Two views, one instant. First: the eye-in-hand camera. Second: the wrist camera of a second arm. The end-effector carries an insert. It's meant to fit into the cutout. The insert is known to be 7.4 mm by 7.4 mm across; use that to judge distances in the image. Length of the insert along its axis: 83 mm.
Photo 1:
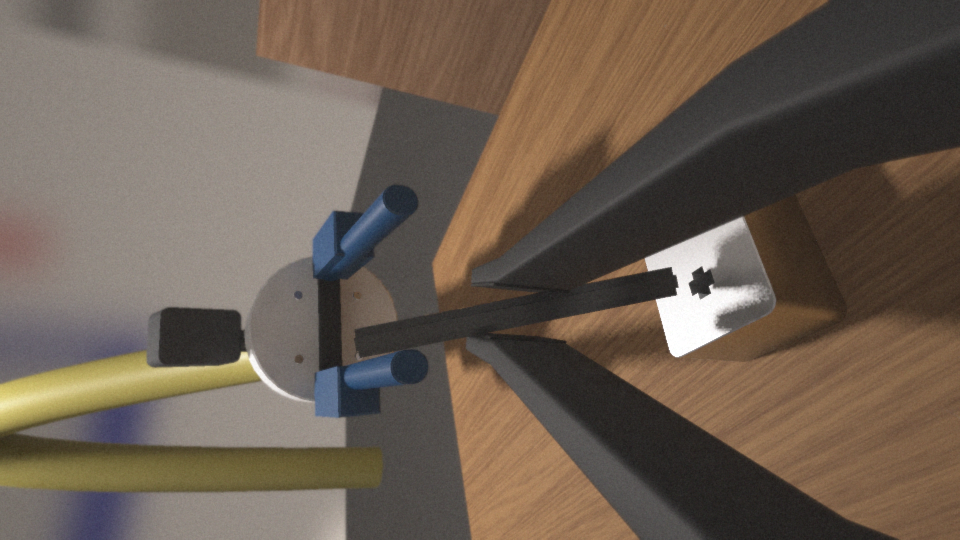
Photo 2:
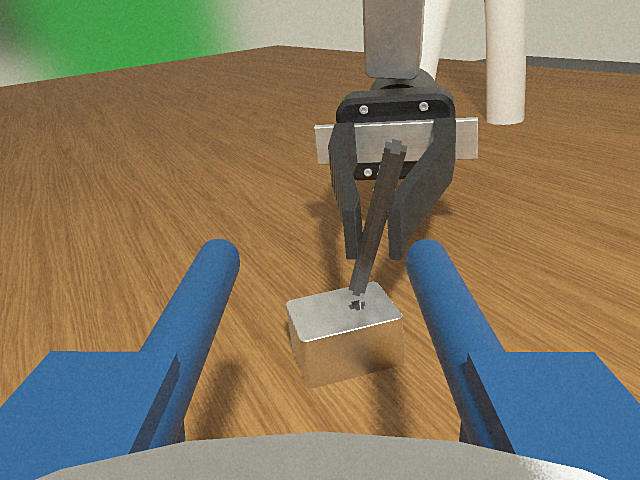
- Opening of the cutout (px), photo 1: [701, 282]
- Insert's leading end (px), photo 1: [672, 281]
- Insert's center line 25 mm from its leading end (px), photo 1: [577, 299]
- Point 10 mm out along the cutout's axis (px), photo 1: [671, 278]
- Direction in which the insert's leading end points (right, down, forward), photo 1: [0.98, -0.19, 0.01]
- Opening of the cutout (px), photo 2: [357, 305]
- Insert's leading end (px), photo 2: [357, 288]
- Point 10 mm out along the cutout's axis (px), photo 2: [356, 286]
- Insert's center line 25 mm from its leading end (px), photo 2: [366, 254]
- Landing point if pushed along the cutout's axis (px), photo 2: [358, 306]
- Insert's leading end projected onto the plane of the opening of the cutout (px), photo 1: [698, 284]
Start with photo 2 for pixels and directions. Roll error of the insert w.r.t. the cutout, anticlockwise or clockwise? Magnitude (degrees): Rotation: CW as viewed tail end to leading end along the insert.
26° clockwise
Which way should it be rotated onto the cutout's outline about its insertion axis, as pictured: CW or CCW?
CCW
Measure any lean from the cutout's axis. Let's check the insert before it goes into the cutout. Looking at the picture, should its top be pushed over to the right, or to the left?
Left
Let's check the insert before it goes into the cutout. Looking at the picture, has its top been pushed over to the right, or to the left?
Right
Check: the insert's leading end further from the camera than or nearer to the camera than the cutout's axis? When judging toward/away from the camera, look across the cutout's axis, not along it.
Nearer
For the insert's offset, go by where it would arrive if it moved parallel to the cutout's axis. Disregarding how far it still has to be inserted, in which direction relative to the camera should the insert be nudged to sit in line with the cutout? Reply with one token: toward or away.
away
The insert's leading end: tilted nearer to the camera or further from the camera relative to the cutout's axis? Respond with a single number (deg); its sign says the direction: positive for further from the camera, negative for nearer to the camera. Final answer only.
25
